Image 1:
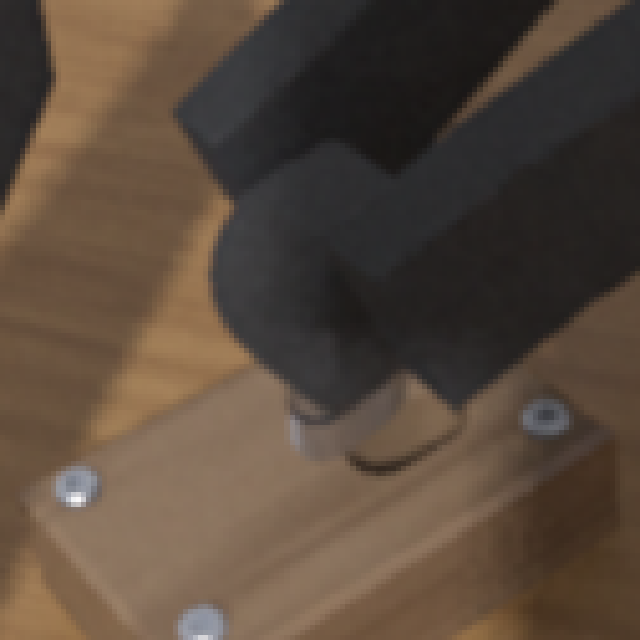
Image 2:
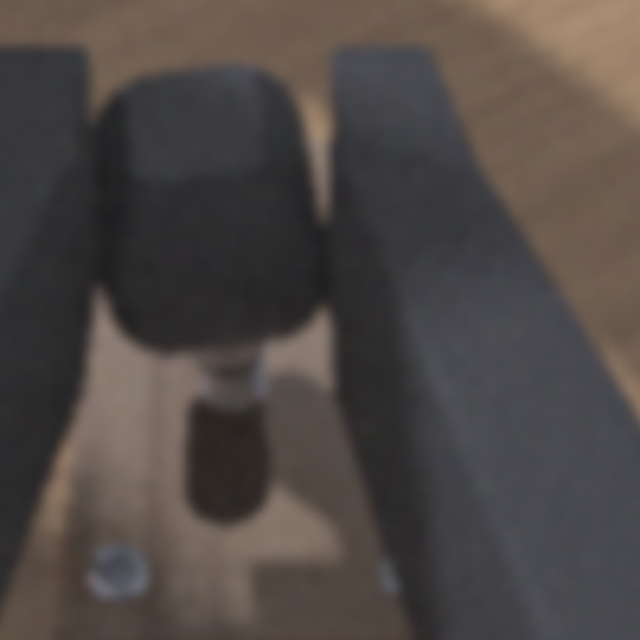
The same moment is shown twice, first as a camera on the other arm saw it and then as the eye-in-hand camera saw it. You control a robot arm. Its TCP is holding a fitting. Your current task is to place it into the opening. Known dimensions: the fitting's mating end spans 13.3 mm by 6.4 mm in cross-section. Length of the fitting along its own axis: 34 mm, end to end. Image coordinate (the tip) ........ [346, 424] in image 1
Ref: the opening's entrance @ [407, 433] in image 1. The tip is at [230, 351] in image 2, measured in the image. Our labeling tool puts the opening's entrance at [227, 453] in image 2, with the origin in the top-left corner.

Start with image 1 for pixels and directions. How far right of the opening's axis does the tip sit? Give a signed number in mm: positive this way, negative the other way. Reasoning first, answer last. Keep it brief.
Tip at [346, 424], opening at [407, 433]
Gap along the axis ≈ 6.0 mm
Pushed straight in, it lands at [352, 463]
Its miss has a component of 58.2 px left
Scale that way ≈ 9.02 px/mm
Offset = 58.2 / 9.02 = 6.5 mm
Answer: -6.5
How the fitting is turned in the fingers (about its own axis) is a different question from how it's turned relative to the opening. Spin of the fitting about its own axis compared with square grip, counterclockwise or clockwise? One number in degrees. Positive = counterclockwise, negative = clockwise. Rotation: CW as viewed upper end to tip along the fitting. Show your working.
Across its tip, its midline runs from [303, 455] to [388, 394]
Square in the fingers, that would run from [299, 451] to [392, 398]
So it's rolled about 7° counterclockwise
Answer: 7
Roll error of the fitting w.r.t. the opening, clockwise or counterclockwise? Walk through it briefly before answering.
Across its tip, its midline runs from [303, 455] to [388, 394]
Matched to the opening, that would run from [299, 451] to [392, 398]
So it's rolled about 7° counterclockwise
Answer: Counterclockwise
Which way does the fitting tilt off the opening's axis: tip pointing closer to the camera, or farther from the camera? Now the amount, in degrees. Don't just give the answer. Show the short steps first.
Tip at [346, 424]
30 mm back along its center line: [328, 217]
If it were straight, that would be at [315, 206]
The difference has a component of 11.7 px closer to the camera
At about 6.32 px/mm, that's 11.7 / 6.32 = 1.9 mm
Its upper end leans asin(1.9 / 30) = 4° that way, so its tip points farther from the camera
Answer: Farther, 4 degrees
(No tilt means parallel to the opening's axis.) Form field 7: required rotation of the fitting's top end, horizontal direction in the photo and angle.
Left, 2°
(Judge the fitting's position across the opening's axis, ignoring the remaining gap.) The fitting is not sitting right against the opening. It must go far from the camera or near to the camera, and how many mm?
Far from the camera, by 3.6 mm.
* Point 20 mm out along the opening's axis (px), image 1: [391, 298]
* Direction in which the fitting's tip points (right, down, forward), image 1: [-0.03, 0.83, 0.55]
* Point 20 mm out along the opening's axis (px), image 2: [224, 336]
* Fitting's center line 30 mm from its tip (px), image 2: [199, 150]
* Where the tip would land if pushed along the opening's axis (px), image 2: [230, 385]
